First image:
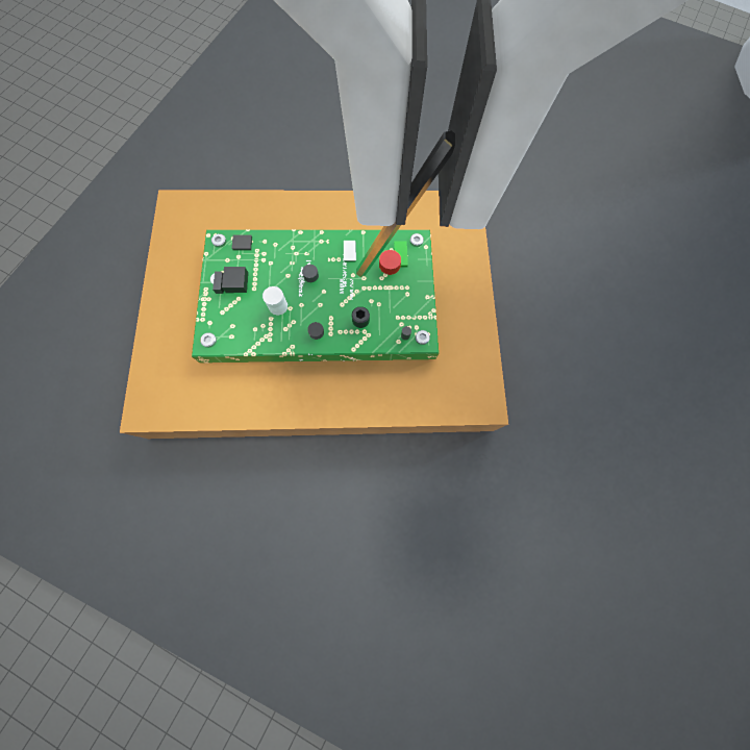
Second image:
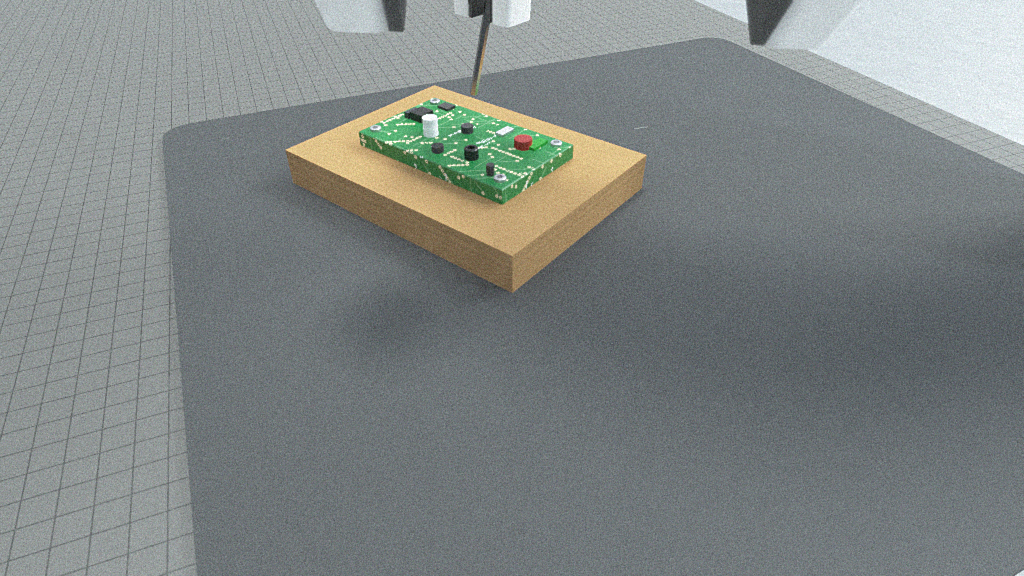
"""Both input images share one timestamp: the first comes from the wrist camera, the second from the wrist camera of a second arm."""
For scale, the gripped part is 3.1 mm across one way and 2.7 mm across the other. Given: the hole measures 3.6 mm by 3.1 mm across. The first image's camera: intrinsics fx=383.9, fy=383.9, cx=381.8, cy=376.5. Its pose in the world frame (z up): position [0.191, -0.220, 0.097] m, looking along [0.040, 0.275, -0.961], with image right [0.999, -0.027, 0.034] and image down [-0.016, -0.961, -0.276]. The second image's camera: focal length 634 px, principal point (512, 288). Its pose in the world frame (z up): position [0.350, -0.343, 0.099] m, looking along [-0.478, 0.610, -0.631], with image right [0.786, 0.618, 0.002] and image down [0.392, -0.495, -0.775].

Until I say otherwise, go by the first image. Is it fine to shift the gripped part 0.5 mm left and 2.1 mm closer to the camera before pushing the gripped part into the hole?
No. Swing the gripped part's top 18° left and 6° farther from the camera, pivoting on its leading end. Roll it 3° counterclockwise, as seen from its top. Then make that move, and slide it straight in.
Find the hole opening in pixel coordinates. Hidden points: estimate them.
(360, 314)
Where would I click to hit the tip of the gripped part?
(360, 272)
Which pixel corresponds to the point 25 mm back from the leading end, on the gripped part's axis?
(393, 223)
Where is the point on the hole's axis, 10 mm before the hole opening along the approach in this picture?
(359, 300)
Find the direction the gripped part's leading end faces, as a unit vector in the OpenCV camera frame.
[-0.34, 0.18, 0.92]
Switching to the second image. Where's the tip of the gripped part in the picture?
(473, 93)
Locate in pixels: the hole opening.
(471, 147)
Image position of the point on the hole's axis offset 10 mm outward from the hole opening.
(470, 124)
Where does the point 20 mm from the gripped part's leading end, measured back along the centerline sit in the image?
(481, 49)
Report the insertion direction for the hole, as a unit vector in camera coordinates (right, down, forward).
[0.00, 0.78, 0.63]
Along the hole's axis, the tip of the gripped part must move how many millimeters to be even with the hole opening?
22.4 mm
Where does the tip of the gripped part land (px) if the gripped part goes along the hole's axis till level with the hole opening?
(475, 145)
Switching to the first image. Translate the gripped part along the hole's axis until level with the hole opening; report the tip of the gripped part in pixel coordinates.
(361, 308)
